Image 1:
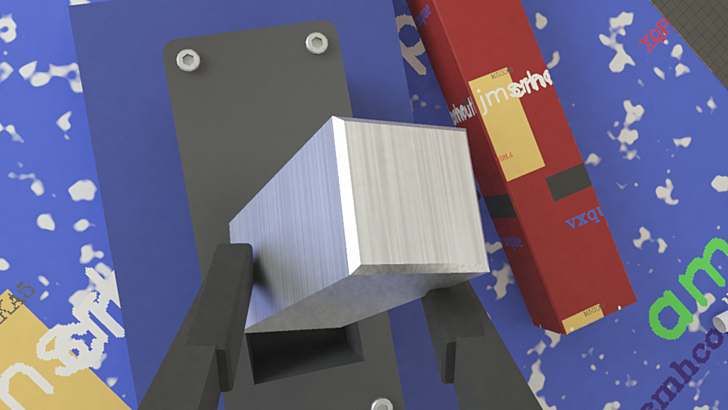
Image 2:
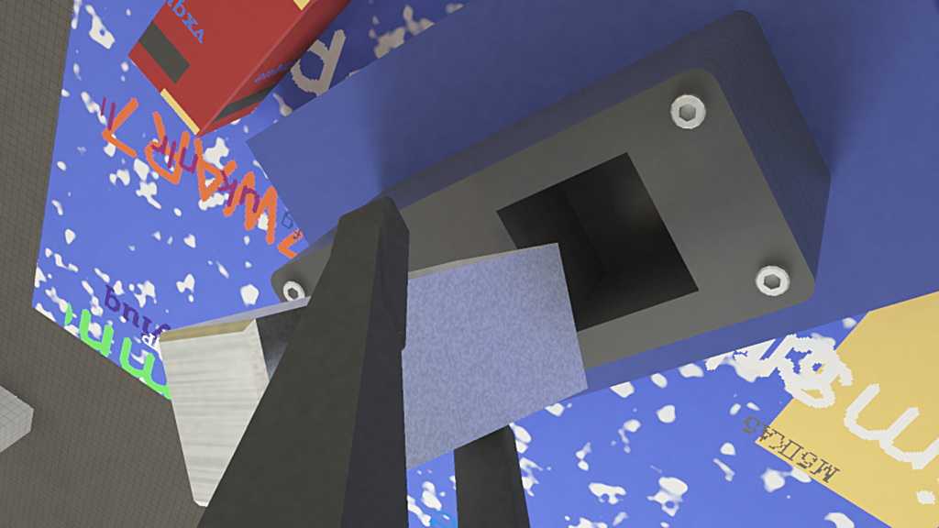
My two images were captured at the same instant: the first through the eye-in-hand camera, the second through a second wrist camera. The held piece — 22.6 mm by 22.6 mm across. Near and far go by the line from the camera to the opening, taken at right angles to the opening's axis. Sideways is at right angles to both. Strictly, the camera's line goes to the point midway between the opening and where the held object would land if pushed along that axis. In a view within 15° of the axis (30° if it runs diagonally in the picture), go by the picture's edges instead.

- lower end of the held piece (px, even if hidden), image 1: (283,277)
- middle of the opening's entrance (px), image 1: (300,317)
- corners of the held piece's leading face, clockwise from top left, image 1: (233,229), (323,230), (332,323), (239,328)
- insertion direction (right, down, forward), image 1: [-0.17, 0.04, 0.99]
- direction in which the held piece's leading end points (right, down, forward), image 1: [-0.44, 0.30, 0.85]
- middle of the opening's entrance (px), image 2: (594,249)
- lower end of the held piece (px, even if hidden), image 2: (522,319)
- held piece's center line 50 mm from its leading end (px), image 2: (257,408)
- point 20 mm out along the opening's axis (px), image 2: (558,303)
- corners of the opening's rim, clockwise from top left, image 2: (495,210), (627,151), (699,290), (566,335)
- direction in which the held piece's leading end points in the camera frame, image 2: [0.69, -0.17, 0.71]
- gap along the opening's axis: 13.5 mm
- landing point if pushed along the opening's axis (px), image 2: (548,283)
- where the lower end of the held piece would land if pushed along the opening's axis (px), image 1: (280,273)

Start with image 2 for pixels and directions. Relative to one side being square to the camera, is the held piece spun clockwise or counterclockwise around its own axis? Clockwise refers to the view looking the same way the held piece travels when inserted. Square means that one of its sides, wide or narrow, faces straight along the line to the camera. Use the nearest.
clockwise

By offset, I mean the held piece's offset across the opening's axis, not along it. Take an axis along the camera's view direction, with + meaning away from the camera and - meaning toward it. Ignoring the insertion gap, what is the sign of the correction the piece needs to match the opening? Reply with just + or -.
-

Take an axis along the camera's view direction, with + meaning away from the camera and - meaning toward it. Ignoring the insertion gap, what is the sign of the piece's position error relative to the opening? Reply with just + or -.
+

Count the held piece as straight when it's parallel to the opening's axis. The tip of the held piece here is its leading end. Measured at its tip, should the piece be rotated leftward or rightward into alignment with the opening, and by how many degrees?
Leftward, 23°

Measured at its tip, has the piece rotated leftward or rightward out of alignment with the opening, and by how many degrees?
Rightward, 23°

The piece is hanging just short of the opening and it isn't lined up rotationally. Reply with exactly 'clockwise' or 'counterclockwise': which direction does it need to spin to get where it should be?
counterclockwise

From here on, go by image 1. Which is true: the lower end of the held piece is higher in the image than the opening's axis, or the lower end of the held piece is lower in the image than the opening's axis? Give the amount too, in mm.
higher, 10.2 mm

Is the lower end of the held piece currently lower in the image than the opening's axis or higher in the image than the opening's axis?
higher

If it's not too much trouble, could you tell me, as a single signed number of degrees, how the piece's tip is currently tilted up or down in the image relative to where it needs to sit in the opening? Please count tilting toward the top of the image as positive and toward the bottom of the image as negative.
-16°

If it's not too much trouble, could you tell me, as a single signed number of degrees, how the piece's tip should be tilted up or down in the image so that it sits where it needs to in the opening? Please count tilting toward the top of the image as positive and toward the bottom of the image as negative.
+16°
